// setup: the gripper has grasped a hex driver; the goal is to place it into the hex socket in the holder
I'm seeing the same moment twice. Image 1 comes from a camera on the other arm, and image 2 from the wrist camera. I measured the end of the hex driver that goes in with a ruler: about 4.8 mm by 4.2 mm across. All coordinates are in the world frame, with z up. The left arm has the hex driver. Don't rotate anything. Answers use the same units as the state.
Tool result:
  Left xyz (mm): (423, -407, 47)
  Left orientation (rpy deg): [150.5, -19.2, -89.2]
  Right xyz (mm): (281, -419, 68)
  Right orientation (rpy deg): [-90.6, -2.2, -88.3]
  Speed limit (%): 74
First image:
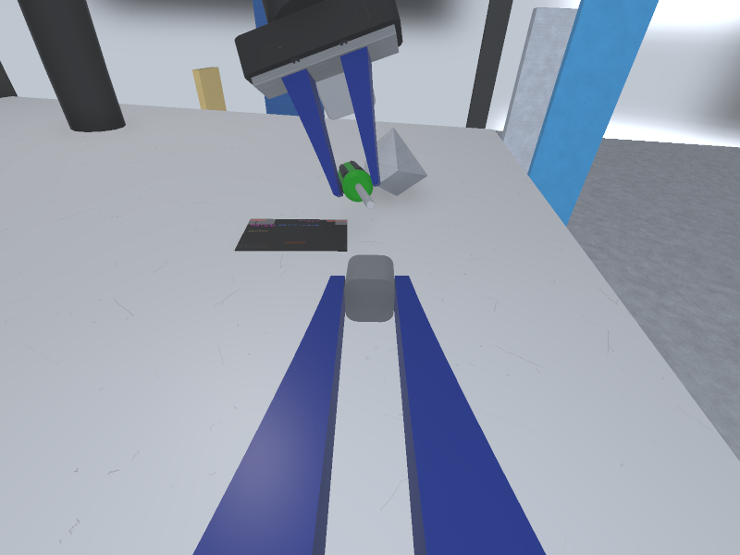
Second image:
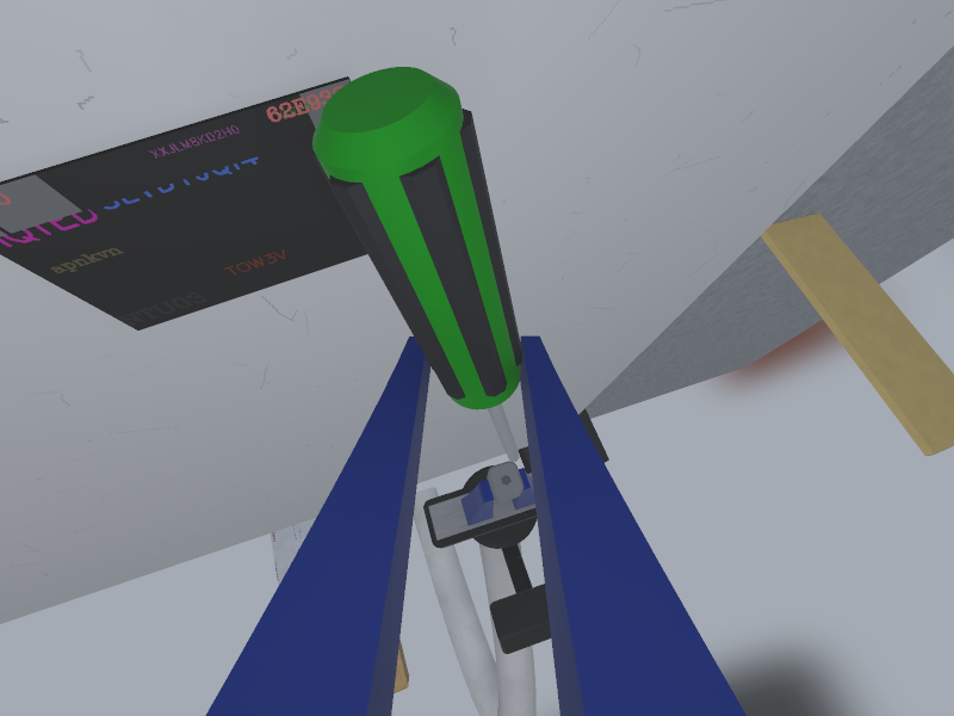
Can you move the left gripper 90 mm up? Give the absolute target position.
(423, -407, 137)
